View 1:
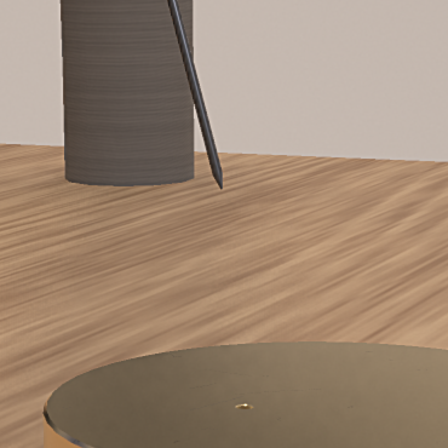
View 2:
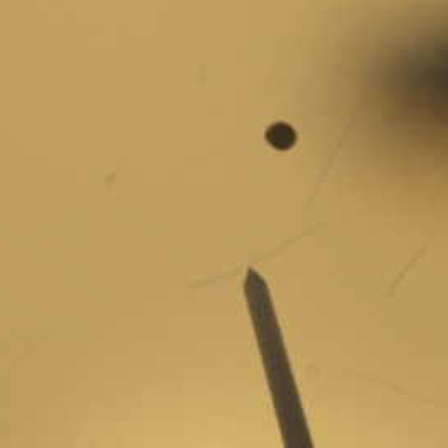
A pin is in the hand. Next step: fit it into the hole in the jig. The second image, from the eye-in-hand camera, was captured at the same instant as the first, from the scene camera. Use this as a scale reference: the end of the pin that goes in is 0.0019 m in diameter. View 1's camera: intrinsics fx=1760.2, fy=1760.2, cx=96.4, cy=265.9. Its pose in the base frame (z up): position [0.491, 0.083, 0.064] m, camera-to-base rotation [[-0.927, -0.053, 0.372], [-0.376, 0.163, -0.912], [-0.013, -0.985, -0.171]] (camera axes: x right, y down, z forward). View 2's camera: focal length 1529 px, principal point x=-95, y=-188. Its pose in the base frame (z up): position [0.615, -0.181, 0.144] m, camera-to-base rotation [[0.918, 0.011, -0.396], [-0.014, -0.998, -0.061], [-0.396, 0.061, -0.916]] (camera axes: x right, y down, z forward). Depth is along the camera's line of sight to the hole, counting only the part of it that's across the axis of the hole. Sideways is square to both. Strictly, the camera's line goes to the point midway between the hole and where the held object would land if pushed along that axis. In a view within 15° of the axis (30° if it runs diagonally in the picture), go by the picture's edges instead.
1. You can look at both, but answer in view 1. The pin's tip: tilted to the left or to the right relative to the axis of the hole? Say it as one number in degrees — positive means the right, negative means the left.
14.5

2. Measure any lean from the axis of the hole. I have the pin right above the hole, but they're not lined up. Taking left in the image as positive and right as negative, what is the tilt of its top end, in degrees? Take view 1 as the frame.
14.5°
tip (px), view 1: x=221, y=189

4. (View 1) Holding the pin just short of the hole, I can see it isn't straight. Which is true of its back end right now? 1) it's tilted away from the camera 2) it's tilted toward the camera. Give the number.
1
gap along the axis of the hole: 41.2 mm

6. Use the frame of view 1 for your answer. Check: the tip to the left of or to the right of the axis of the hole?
left

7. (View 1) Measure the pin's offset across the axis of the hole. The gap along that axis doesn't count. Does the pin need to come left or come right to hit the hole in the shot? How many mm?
Right, 4.3 mm
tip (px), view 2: x=250, y=268
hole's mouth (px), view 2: x=281, y=137
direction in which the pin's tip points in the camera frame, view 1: [0.24, 0.96, -0.10]
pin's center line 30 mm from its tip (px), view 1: x=181, y=35

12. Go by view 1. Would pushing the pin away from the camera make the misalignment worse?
Yes

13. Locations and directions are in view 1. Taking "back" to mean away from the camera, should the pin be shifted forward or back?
forward
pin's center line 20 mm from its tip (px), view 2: x=291, y=418
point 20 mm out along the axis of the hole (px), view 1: x=244, y=302
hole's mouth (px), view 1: x=244, y=406
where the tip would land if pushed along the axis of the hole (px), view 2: x=323, y=138
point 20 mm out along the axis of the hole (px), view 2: x=245, y=191
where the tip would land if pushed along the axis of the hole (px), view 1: x=221, y=405
